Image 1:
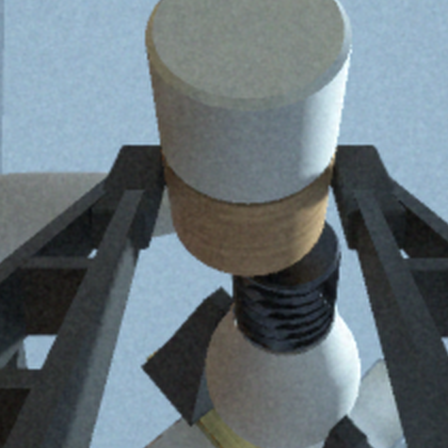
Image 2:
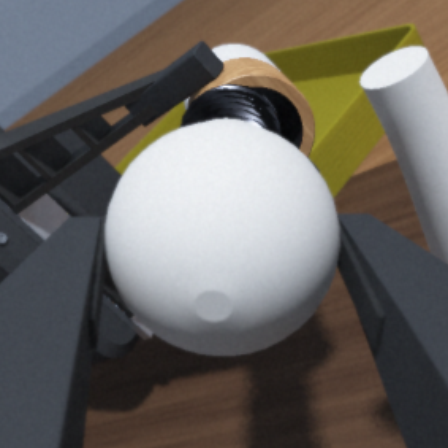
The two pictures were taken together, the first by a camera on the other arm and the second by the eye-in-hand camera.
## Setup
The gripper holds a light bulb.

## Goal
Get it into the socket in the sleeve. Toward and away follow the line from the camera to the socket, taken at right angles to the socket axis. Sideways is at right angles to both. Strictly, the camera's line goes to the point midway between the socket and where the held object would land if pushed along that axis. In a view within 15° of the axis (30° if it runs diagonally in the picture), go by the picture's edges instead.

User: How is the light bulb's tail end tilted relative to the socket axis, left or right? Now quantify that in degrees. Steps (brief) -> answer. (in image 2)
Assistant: Leading end at (230, 130)
50 mm back along its center line: (220, 227)
If it were straight, that would be at (259, 202)
The difference has a component of 46.1 px left
At about 5.36 px/mm, that's 46.1 / 5.36 = 8.6 mm
Its tail end leans asin(8.6 / 50) = 10° that way, so its leading end points right
=> Left, 10 degrees

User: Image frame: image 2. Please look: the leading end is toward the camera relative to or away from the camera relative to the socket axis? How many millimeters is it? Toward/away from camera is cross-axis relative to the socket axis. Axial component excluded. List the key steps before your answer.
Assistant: Image 2: leading end at (230, 130), socket at (253, 135)
Image 1: leading end at (285, 243), socket at (248, 207)
Let g be the gap along the axis, d the offset away from image 2's camera, and s the offset to the right in image 2
s ≈ -5.0 mm
In image 2 it looks -3.8 mm out along the axis: 0.31 g + 0.95 d + 0.04 s = -3.8
In image 1 it looks 8.4 mm out along the axis: 0.53 g + 0.24 d - 0.81 s = 8.4
Solving: g = 11.6 mm, d = -7.6 mm
=> Toward, 7.6 mm

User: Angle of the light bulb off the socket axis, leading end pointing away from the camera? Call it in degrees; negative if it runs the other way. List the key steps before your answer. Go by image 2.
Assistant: Leading end at (230, 130)
50 mm back along its center line: (220, 227)
If it were straight, that would be at (259, 202)
The difference has a component of 8.6 px away from the camera
At about 4.91 px/mm, that's 8.6 / 4.91 = 1.8 mm
Its tail end leans asin(1.8 / 50) = 2° that way, so its leading end points toward the camera
=> -2
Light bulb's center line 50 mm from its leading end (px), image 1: (282, 361)
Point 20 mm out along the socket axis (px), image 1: (248, 251)
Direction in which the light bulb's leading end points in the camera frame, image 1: [-0.03, -0.75, -0.67]
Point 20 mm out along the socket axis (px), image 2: (264, 157)
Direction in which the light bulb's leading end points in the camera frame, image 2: [0.16, -0.46, 0.88]
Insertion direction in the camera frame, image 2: [0.02, -0.36, 0.93]
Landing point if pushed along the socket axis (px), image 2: (225, 119)
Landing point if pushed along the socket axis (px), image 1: (287, 217)

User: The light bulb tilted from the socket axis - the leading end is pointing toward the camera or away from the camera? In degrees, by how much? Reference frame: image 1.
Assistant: Away, 10 degrees

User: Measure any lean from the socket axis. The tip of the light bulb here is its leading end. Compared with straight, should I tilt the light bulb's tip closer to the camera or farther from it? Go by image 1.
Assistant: Closer to the camera.
